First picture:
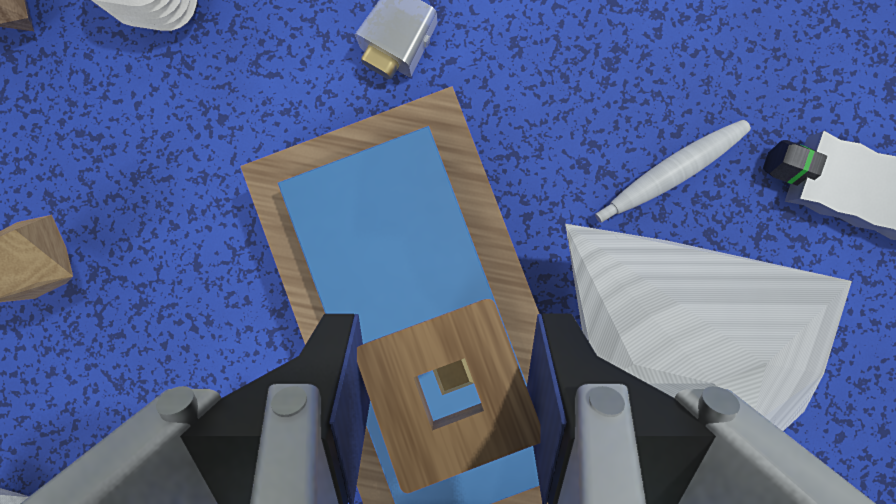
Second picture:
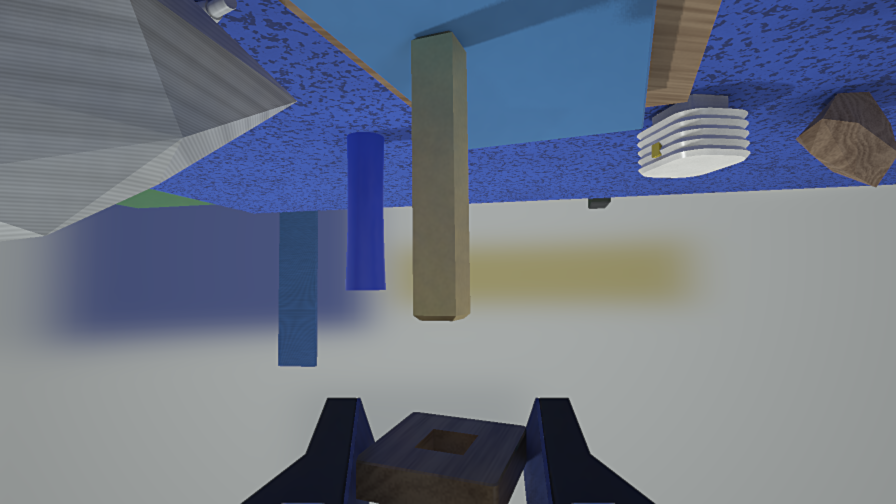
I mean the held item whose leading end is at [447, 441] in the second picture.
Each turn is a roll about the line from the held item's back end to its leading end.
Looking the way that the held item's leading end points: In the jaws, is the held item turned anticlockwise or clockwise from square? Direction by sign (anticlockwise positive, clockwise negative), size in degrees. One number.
20.1

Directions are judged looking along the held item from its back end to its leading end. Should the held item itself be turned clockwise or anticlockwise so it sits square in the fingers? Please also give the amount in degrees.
Clockwise, 20.1°

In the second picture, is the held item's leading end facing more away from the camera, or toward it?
Toward
